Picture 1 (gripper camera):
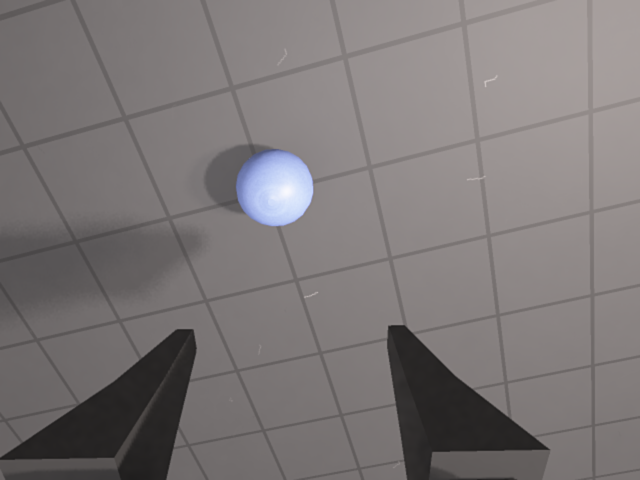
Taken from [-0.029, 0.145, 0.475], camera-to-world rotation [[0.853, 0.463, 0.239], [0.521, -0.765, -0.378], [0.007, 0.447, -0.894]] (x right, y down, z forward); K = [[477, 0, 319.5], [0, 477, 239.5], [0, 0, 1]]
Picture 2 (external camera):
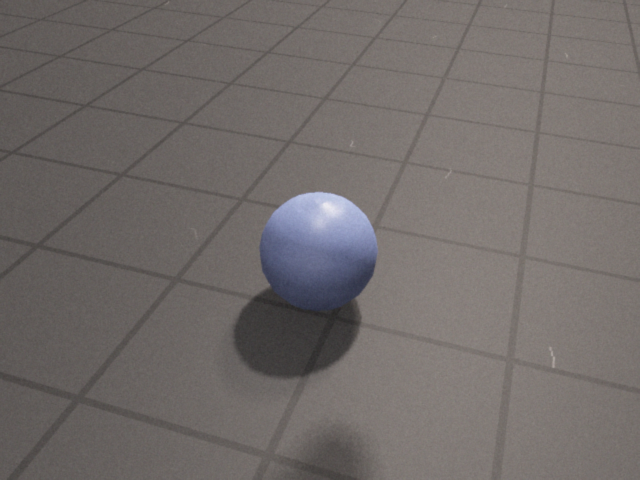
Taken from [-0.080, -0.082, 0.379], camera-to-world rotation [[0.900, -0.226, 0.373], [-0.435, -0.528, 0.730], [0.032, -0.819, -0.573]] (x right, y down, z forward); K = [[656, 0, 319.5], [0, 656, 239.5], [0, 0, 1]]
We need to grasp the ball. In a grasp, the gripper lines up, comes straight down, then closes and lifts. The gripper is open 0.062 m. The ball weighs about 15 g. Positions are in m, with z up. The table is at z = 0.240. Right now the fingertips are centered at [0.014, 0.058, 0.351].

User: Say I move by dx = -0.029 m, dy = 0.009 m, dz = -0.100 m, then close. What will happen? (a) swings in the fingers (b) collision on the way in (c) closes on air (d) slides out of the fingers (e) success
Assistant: e
